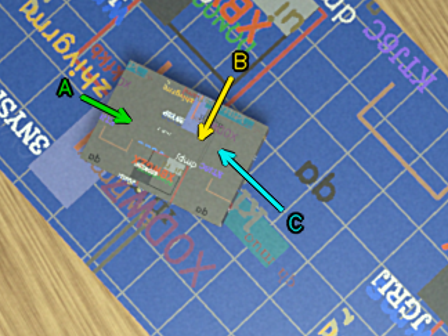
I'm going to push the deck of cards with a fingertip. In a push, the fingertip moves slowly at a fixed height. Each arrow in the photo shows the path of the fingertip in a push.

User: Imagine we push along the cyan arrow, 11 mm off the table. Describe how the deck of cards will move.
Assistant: It slides, and turns counterclockwise by about 15° (seen from above).
